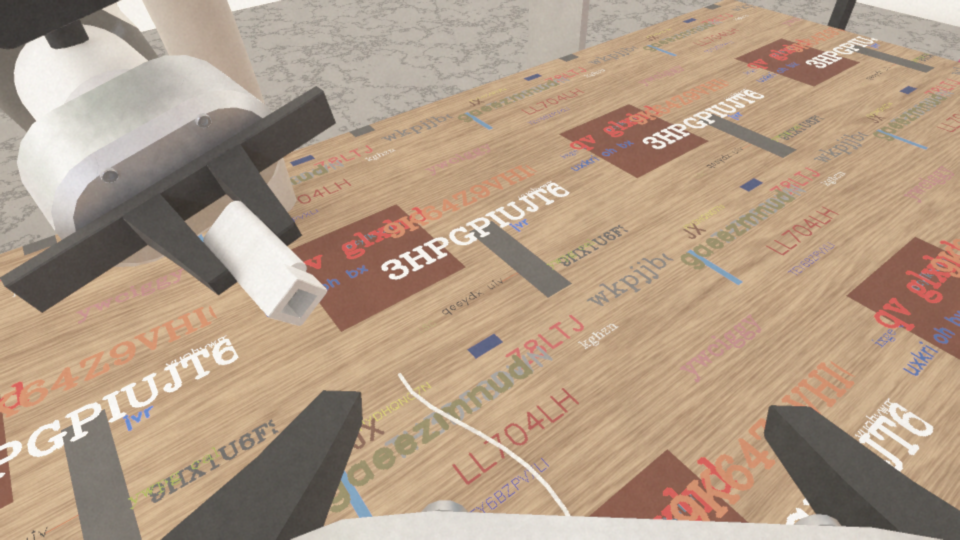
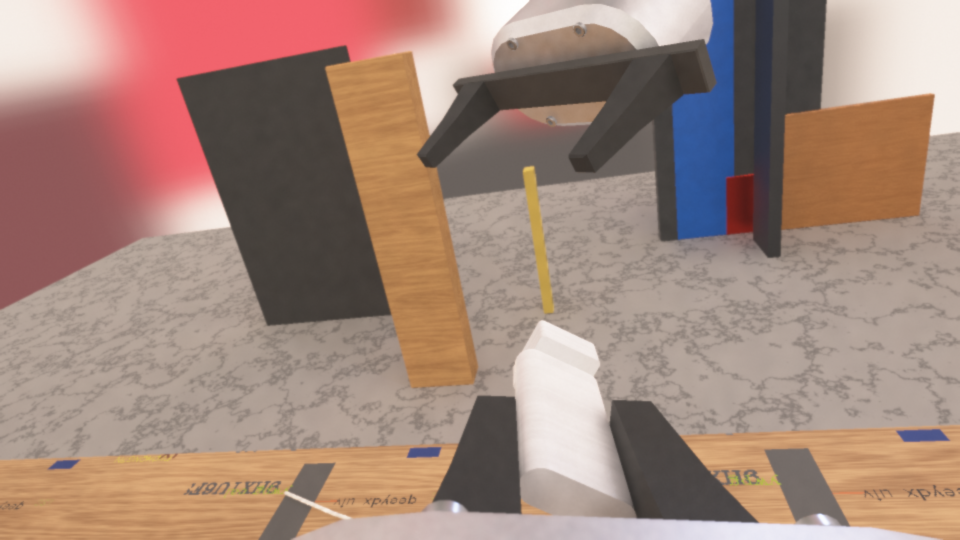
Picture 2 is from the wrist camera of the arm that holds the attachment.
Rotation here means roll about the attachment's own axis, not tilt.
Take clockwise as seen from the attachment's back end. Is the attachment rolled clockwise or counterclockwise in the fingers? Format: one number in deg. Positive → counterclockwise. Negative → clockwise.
-25
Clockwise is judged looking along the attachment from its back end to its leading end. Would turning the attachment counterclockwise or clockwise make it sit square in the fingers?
Counterclockwise
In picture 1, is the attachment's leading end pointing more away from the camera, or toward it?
Toward
